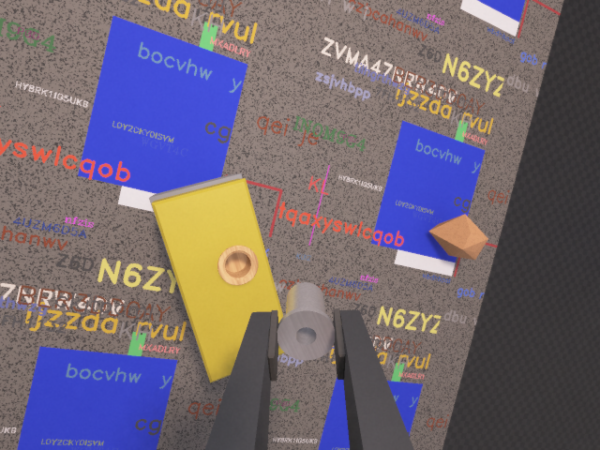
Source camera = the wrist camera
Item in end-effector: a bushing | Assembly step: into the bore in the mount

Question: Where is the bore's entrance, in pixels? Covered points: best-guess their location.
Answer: (238, 265)
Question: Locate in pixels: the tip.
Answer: (305, 298)
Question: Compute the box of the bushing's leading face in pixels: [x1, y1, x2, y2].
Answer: [286, 282, 323, 314]
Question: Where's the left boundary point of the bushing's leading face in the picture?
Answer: (286, 297)
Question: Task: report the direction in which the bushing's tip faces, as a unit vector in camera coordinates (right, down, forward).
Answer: [0.00, -0.34, 0.94]
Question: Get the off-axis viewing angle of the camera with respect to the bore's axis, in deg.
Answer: 15°
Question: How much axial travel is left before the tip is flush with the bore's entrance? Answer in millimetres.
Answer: 68.3 mm
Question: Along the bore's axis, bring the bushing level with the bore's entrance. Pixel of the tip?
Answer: (264, 260)
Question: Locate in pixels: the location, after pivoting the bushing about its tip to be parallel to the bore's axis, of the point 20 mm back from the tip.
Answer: (325, 318)
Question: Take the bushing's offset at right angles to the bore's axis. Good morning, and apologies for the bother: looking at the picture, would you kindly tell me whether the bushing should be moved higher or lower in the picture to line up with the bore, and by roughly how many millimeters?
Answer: Lower, by 2.1 mm
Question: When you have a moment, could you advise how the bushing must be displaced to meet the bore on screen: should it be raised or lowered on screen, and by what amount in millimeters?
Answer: Lowered, 2.1 mm
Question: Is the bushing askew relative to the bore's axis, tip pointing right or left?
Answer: Right
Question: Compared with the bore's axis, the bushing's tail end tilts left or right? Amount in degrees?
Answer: Left, 17°
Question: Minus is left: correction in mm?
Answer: -13.9 mm
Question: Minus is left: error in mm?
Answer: 13.9 mm
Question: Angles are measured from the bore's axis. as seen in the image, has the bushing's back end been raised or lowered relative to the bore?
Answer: it's been lowered.
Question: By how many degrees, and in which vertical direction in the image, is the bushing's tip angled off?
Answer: 13° up
